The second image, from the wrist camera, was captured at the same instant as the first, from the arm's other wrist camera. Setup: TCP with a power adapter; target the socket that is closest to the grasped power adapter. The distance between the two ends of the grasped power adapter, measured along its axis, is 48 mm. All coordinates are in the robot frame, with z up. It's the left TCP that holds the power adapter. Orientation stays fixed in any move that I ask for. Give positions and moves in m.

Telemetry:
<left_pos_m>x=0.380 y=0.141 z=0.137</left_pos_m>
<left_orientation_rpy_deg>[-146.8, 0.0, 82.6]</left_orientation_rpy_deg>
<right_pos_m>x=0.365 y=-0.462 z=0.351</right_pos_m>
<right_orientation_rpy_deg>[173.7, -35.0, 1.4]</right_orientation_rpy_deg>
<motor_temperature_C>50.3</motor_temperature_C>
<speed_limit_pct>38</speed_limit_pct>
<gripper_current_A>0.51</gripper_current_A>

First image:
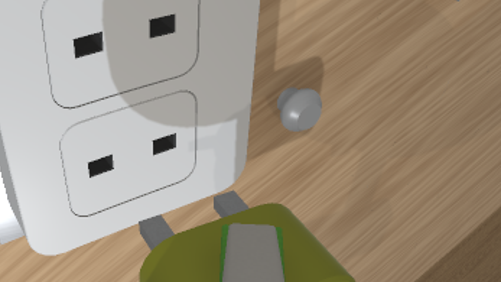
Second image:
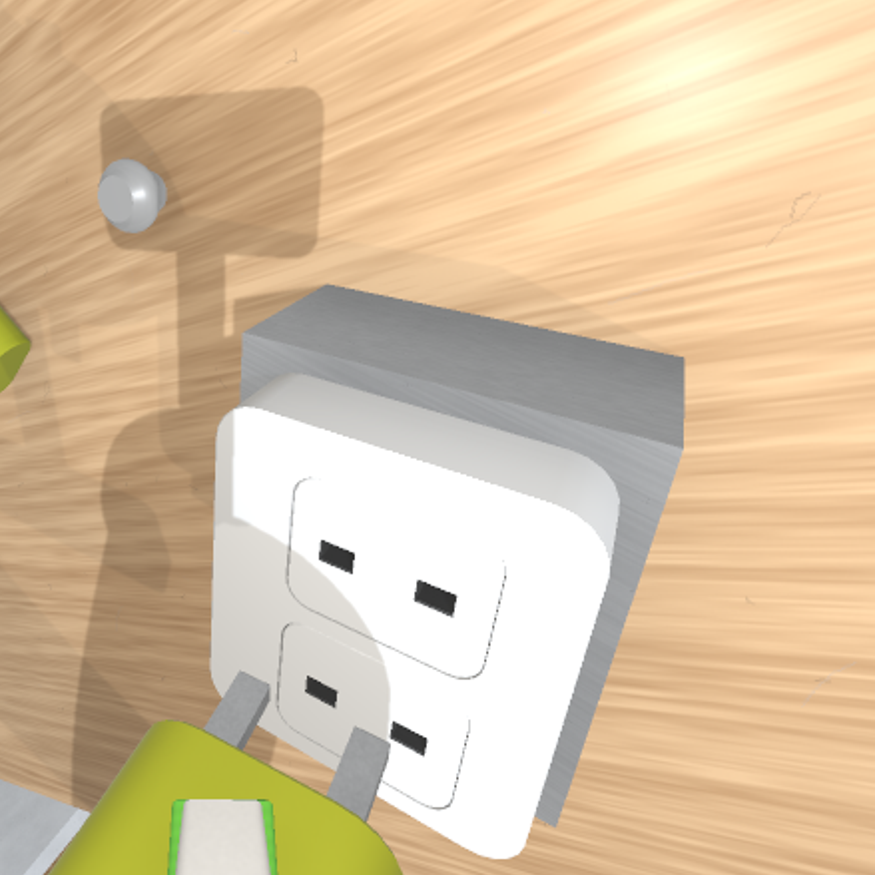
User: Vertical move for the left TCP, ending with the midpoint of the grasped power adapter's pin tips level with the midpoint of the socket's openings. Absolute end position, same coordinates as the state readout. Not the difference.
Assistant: x=0.380 y=0.141 z=0.103
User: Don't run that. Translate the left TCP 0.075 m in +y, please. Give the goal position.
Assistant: x=0.380 y=0.216 z=0.137
